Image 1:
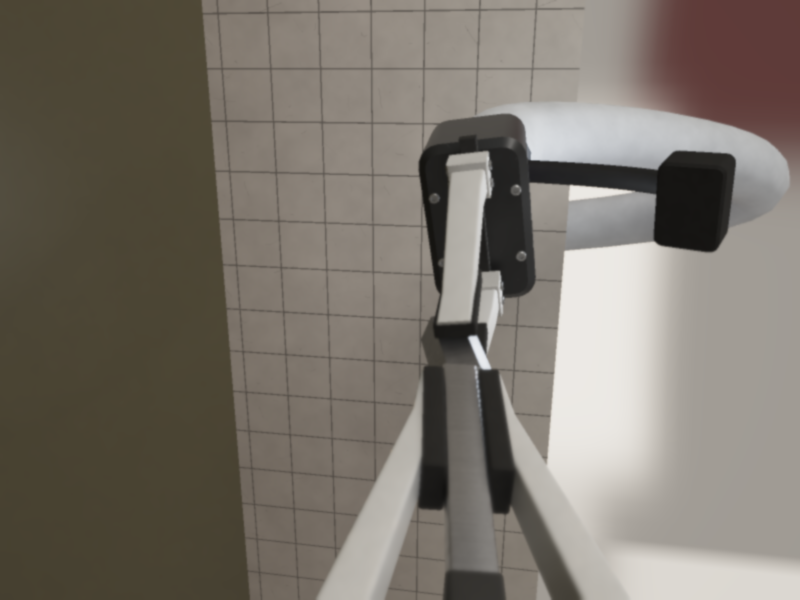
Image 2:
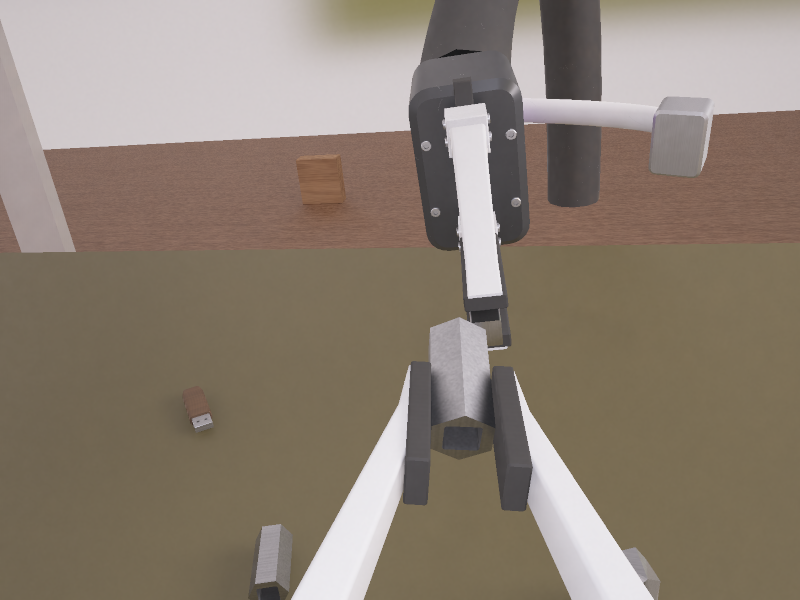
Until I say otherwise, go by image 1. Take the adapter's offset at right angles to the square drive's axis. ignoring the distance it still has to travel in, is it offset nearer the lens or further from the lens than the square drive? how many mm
further from the lens, 9.6 mm

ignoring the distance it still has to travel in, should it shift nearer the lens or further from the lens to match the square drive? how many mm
nearer the lens, 9.6 mm

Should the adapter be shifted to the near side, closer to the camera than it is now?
Yes

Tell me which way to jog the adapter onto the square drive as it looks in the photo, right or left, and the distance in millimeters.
Left, 2.6 millimeters

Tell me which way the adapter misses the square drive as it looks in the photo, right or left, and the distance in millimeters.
Right, 2.6 millimeters

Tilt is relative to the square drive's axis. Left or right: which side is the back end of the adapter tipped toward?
Left

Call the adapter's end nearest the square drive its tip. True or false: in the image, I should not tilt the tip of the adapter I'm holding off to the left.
False

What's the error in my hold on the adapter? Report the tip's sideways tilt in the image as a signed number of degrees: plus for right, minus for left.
9.0°
